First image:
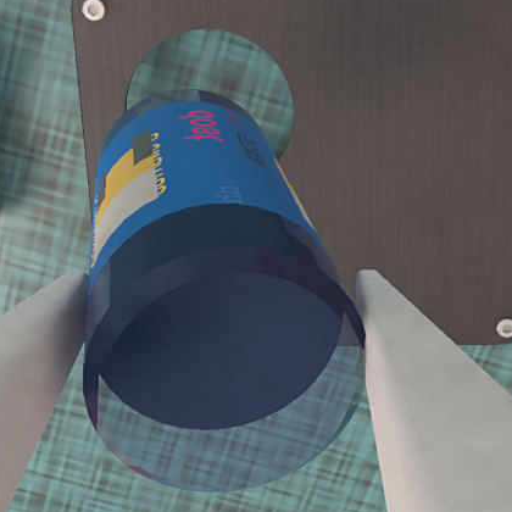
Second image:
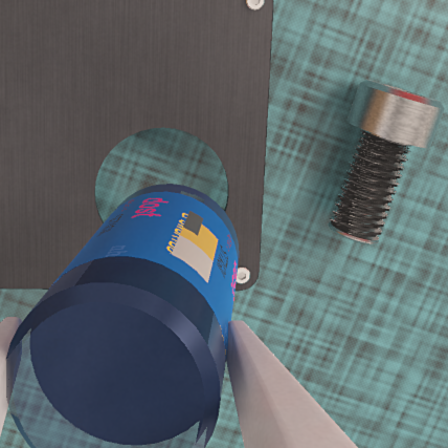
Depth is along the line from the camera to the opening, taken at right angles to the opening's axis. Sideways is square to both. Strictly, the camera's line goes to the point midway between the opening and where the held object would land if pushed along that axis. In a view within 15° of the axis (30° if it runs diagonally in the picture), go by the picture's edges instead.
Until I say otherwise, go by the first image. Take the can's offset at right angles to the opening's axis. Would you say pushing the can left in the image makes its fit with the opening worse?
Yes
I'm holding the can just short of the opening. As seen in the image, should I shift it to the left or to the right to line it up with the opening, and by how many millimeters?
To the right, 0.7 mm
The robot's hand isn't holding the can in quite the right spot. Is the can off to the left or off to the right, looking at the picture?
It's off to the left.
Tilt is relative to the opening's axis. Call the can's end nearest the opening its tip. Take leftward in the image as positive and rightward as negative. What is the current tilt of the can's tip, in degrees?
11°
